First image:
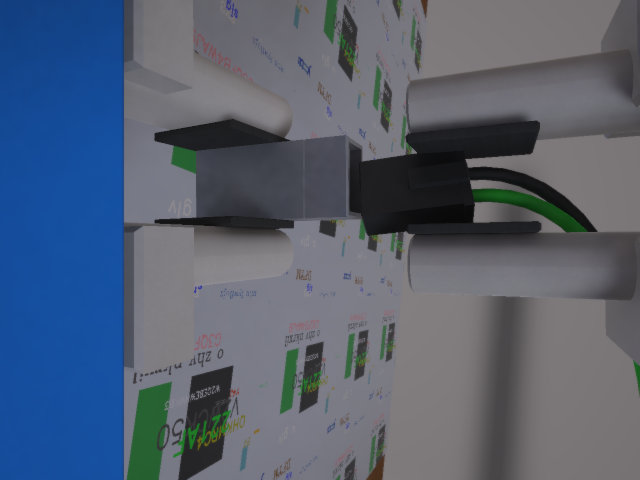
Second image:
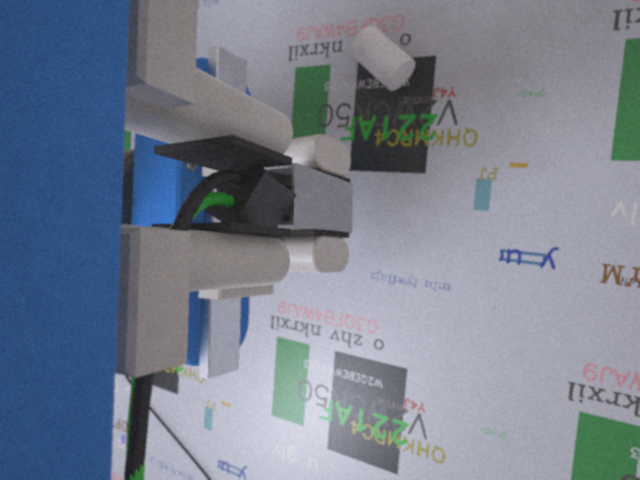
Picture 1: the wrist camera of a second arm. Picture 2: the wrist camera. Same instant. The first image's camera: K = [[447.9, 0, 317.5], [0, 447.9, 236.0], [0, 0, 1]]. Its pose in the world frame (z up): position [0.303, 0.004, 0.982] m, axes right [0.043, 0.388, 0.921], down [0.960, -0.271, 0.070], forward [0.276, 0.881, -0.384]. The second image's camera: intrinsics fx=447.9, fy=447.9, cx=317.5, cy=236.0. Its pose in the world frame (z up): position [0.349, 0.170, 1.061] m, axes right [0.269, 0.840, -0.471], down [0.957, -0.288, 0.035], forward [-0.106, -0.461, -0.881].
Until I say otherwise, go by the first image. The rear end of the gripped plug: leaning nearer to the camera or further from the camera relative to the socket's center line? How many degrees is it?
Further, 11°
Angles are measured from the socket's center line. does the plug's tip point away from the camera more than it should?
no
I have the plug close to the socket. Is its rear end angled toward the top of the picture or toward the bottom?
Top
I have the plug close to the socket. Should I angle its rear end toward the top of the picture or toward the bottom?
Bottom
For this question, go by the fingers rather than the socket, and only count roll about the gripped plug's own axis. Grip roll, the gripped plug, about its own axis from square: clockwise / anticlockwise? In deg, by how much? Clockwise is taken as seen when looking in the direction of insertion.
Clockwise, 30°
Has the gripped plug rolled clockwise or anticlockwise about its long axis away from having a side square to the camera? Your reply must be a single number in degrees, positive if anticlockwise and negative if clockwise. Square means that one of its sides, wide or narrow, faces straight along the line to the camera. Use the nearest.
-36
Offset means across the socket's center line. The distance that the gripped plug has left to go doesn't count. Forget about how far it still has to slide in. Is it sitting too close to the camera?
Yes
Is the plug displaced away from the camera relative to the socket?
No
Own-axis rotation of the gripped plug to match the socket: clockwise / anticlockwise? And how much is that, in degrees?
Anticlockwise, 29°
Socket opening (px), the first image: (355, 179)
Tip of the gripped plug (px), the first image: (362, 198)
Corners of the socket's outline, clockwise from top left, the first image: (349, 141), (361, 149), (361, 213), (349, 211)
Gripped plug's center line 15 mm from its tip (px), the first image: (429, 190)
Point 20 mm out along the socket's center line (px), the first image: (444, 173)
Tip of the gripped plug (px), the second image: (272, 210)
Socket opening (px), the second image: (278, 194)
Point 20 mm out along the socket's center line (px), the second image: (235, 184)
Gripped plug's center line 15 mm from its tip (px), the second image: (249, 198)
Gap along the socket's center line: 1.8 mm
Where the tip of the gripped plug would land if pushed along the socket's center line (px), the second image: (276, 210)
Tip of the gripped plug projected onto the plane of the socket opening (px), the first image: (355, 199)
